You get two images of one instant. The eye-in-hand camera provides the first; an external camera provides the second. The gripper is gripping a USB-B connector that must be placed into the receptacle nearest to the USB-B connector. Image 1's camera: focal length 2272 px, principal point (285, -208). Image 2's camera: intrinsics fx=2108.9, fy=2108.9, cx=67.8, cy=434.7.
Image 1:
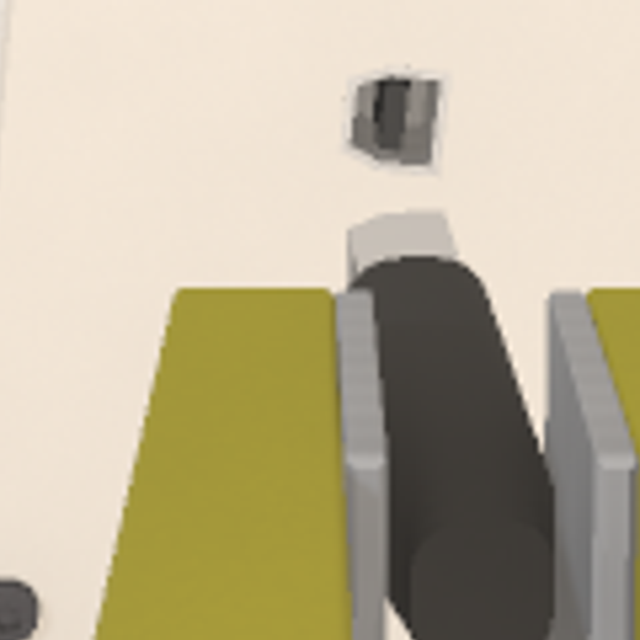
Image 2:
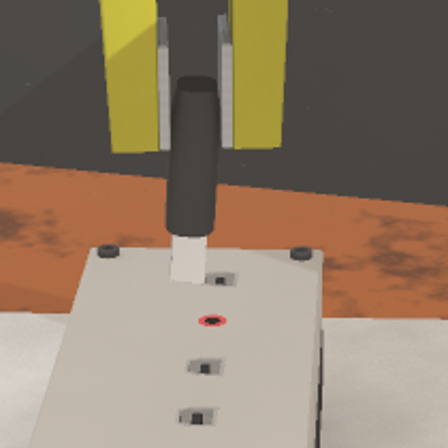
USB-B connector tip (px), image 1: (394, 259)
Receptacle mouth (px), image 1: (394, 119)
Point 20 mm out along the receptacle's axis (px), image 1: (406, 195)
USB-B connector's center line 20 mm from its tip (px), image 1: (428, 387)
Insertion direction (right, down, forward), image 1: [0.00, -0.17, 0.99]
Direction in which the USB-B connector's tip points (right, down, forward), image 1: [-0.07, -0.23, 0.97]
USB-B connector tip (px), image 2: (186, 275)
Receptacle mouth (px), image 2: (196, 416)
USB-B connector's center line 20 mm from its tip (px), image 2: (191, 192)
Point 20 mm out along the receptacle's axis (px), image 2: (195, 336)
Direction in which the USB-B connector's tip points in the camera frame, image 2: [-0.02, 0.86, 0.52]
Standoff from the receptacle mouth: 34.5 mm
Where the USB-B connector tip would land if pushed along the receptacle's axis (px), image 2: (189, 416)
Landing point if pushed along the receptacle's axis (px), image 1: (376, 118)
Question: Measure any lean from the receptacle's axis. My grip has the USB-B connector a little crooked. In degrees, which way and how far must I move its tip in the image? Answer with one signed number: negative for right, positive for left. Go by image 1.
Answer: -3°
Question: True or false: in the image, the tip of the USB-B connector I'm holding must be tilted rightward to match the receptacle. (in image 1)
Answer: True
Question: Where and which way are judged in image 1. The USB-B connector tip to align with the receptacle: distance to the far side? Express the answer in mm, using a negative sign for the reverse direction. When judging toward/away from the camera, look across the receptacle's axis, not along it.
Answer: 0.4
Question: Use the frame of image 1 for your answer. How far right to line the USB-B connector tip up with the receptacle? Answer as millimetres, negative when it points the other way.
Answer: 1.6
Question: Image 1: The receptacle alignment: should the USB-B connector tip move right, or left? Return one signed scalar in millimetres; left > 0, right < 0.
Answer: -1.6
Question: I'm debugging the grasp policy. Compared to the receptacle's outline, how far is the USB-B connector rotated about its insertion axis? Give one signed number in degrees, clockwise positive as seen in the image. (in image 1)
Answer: -6°
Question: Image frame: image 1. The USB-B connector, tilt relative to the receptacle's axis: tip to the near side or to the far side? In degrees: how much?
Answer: 4° to the near side
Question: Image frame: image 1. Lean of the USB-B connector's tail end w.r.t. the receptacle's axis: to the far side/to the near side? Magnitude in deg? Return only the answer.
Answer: 4° to the far side
